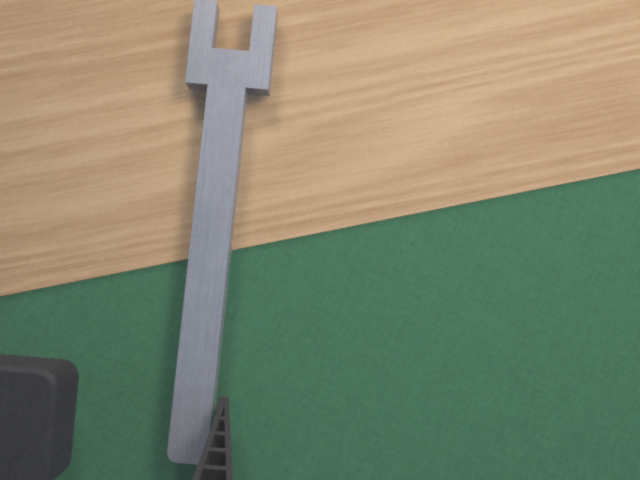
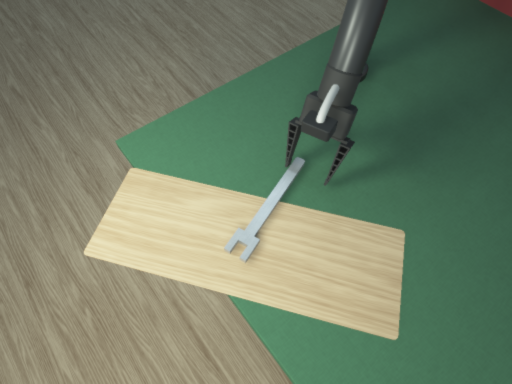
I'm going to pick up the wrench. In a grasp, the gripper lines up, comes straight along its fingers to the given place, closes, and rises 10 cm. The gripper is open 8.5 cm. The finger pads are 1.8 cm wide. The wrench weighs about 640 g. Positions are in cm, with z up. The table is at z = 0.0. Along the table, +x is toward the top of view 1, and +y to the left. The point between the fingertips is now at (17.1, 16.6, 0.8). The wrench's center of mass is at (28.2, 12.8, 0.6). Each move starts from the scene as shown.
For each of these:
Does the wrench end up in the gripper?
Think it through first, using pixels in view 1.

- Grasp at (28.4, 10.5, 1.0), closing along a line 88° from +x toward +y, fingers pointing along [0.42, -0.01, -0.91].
Open fingertips: (179, 197) and (330, 201)
Their height above the table: 1.0 cm
Way in: clear.
The fingers overlap it by 0.8 cm from their tips.
Width at the pads: 2.1 cm
Once gripped, the pads press on it head-on.
Weight: about 640 g
Center of mass: (215, 205)
The pads can hold that.
Answer: Yes.

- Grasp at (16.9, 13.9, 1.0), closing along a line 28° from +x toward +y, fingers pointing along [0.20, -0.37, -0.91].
Open fingertips: (155, 338) and (225, 478)
Their height above the table: 1.0 cm
Way in: clear.
The fingers overlap it by 0.7 cm from their tips.
They meet a corner or a slope.
That's too steep for friction to hold.
Answer: No.

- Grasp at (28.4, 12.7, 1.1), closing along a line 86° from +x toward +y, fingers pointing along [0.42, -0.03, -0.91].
Open fingertips: (141, 194) and (291, 205)
Their height above the table: 1.1 cm
Way in: clear.
The fingers overlap it by 0.6 cm from their tips.
Width at the pads: 2.1 cm
Once gripped, the pads press on it head-on.
Weight: about 640 g
Center of mass: (215, 205)
The pads can hold that.
Answer: Yes.
